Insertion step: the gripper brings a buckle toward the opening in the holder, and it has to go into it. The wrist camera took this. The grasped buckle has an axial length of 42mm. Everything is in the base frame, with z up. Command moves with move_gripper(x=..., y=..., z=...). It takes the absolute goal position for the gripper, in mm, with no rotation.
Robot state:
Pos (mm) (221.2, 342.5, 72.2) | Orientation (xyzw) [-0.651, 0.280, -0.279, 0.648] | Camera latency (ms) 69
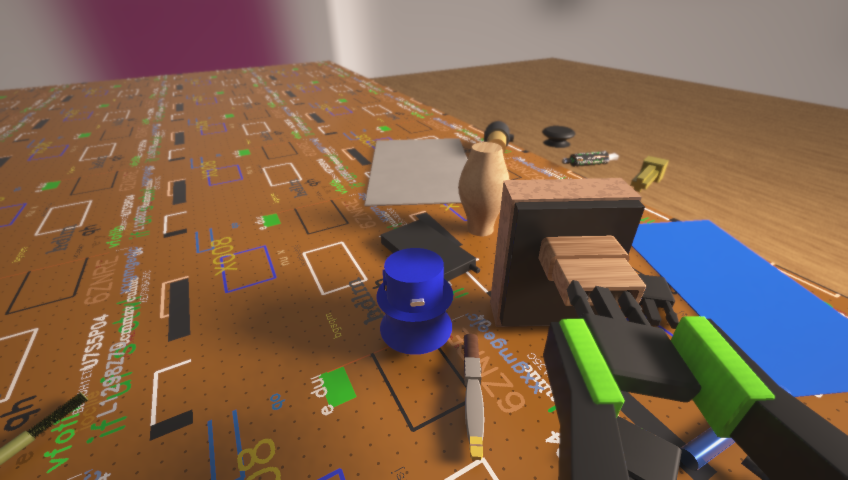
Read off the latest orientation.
[-0.651, 0.280, -0.279, 0.648]
